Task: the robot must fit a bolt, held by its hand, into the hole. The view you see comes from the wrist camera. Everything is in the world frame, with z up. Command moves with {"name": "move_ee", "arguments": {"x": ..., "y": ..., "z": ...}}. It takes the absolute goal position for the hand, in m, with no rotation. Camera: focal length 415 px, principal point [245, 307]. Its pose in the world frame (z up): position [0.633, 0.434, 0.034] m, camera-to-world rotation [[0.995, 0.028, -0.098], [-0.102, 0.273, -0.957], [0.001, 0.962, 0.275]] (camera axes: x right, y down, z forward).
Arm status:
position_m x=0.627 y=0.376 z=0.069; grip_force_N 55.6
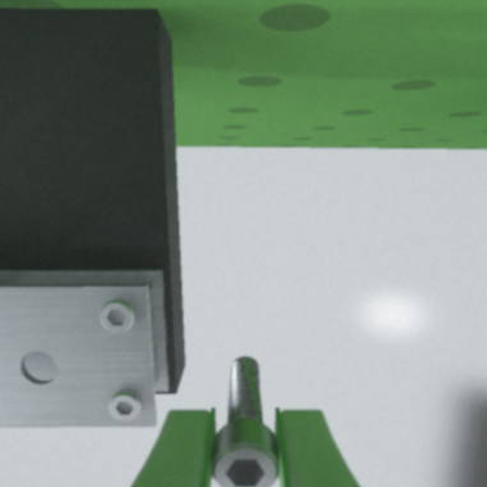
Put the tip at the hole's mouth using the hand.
{"name": "move_ee", "arguments": {"x": 0.586, "y": 0.379, "z": 0.069}}
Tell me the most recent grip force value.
55.6 N
